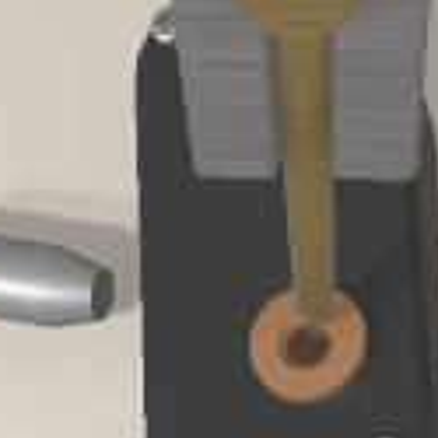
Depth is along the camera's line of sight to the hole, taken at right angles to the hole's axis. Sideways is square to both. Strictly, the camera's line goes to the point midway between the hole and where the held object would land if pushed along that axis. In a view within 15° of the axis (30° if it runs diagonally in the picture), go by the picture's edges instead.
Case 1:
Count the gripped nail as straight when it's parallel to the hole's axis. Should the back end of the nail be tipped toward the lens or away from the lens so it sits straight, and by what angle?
Away from the lens, 6°
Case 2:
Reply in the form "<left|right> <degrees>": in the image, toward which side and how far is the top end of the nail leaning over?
right 10
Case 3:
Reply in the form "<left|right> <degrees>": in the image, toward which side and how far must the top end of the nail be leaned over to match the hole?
left 10
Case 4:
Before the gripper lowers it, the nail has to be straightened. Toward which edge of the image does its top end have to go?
Left
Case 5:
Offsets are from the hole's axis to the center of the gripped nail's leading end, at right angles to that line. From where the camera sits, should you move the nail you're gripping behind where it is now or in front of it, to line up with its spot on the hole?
In front
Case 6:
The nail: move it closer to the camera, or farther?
Closer
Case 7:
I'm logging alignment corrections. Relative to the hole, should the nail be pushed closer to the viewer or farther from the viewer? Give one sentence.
It should be pushed closer to the viewer.
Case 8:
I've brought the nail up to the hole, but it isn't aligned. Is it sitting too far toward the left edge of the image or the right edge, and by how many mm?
The right edge, 1.7 mm
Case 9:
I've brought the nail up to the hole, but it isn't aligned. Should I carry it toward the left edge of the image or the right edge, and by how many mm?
The left edge, 1.7 mm
